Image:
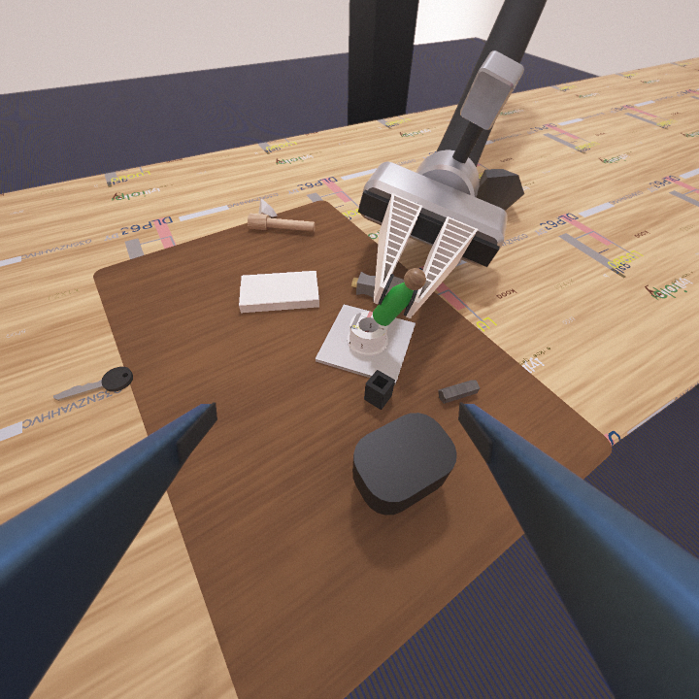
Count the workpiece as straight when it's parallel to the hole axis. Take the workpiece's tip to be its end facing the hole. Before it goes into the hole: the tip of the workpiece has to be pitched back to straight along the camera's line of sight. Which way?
Toward the lens

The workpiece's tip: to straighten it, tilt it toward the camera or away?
Toward, by 4.6°.

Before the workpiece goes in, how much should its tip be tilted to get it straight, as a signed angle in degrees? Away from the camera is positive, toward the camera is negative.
-4.6°

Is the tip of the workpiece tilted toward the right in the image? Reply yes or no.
no

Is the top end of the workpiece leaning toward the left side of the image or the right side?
Right side

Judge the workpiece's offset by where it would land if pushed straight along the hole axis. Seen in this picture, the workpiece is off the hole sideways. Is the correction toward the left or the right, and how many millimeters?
Toward the left, 9 mm

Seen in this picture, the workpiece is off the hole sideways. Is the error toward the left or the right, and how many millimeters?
Toward the right, 9 mm

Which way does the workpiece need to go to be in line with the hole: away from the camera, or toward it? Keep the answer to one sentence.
It needs to go away from the camera.

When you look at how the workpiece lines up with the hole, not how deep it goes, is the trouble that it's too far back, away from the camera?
No
